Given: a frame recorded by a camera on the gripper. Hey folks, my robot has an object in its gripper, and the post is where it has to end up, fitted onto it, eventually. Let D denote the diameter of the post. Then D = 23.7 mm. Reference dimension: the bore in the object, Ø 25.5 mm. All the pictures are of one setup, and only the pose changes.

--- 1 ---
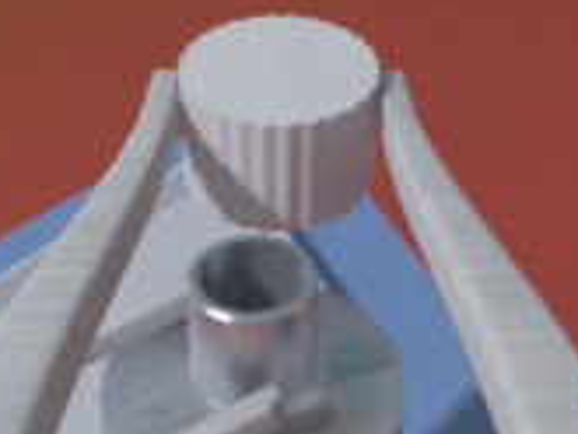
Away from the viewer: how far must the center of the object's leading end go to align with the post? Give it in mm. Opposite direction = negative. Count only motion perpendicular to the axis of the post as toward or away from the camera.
1.8
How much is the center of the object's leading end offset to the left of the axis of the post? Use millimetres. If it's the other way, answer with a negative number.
-4.5
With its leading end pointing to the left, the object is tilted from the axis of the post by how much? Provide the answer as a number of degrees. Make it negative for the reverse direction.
-0.1
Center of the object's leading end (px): [278, 165]
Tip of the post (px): [253, 273]
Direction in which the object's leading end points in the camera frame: [-0.01, 0.88, 0.47]

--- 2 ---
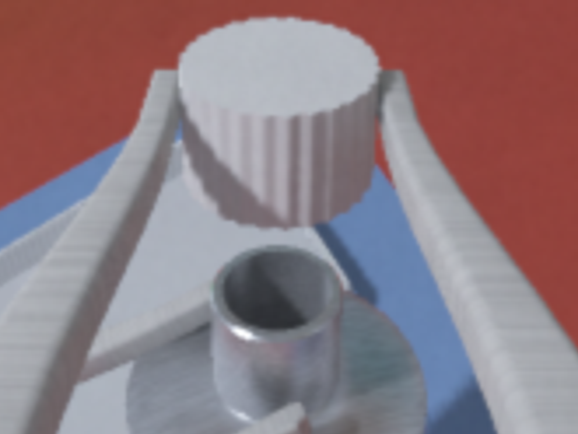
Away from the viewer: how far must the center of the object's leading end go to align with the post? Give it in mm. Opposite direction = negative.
-0.2
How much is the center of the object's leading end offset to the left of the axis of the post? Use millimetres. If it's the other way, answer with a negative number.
-0.3
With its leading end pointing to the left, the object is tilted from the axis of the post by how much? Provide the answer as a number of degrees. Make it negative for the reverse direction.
0.1
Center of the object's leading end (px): [278, 167]
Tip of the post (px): [276, 288]
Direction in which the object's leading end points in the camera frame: [-0.01, 0.91, 0.41]

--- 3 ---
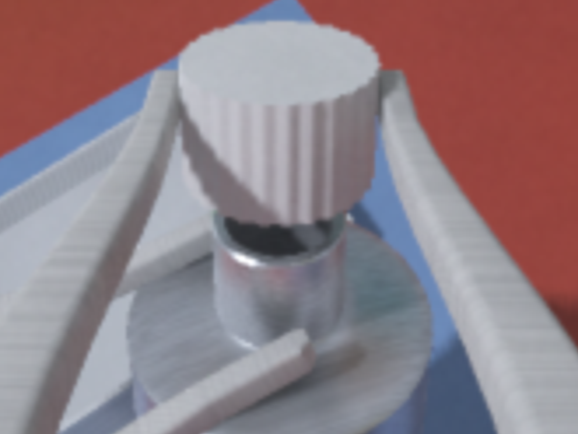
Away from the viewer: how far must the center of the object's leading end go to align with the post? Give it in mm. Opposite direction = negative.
2.5
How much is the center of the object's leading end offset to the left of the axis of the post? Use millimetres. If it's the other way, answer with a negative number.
0.0
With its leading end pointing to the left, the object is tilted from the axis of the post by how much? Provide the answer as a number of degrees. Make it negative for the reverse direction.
0.5
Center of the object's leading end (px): [278, 168]
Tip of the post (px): [279, 215]
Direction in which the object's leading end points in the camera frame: [-0.01, 0.94, 0.35]

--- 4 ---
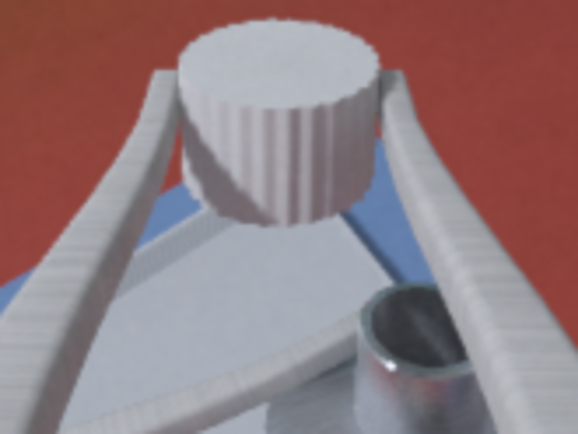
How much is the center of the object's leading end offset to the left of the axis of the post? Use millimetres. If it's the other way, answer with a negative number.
26.0
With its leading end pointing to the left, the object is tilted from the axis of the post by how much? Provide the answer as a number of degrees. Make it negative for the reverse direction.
0.1
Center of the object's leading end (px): [278, 168]
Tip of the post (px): [426, 325]
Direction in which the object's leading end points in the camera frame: [-0.01, 0.93, 0.37]

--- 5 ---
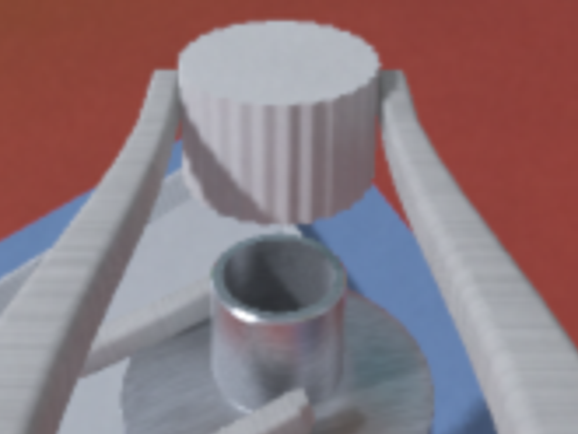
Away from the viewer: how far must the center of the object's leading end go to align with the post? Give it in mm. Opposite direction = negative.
0.0
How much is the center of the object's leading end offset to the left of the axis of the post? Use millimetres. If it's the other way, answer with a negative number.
0.0
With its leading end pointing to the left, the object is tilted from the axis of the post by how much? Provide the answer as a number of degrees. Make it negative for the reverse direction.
0.0
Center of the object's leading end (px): [278, 168]
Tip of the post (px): [278, 273]
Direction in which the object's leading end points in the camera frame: [-0.01, 0.94, 0.35]

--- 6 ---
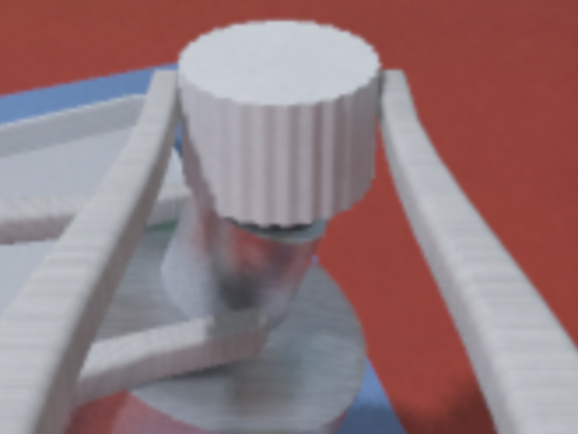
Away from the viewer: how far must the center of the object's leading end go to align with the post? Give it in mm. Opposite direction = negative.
1.9
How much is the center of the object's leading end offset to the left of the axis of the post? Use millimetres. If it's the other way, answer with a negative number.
-0.5
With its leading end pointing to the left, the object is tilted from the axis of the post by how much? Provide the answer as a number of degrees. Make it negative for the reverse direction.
-19.7
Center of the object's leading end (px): [278, 168]
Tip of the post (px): [264, 194]
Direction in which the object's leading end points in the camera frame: [-0.01, 0.94, 0.35]

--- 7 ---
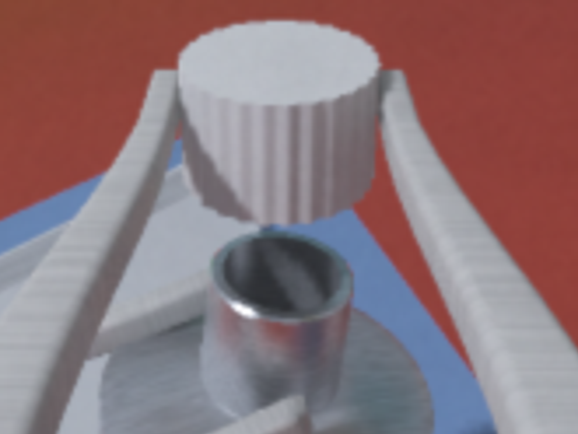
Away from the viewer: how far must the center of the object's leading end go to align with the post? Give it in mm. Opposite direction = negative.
-6.9
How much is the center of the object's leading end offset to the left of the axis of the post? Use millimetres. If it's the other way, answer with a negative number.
2.5
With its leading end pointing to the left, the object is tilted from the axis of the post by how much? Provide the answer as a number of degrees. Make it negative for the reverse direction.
-5.4
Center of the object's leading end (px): [278, 168]
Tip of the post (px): [282, 271]
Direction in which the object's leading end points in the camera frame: [-0.01, 0.94, 0.35]

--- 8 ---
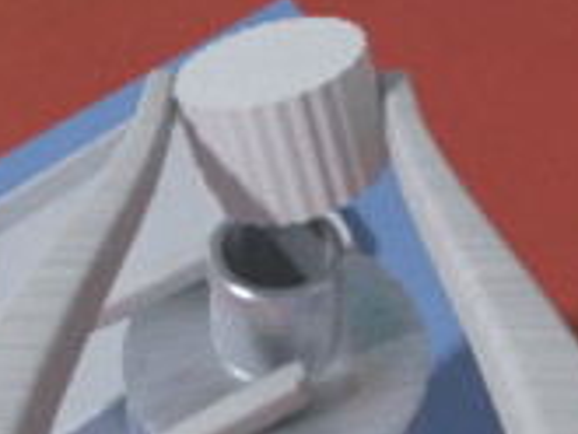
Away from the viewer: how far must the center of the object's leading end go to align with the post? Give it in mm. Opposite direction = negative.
-0.7
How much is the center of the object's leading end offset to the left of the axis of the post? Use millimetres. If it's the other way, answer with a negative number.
-3.5
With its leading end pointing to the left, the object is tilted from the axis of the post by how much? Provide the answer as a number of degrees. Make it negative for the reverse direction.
-14.4
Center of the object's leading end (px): [298, 166]
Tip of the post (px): [276, 246]
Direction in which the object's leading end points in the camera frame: [0.24, 0.92, 0.32]
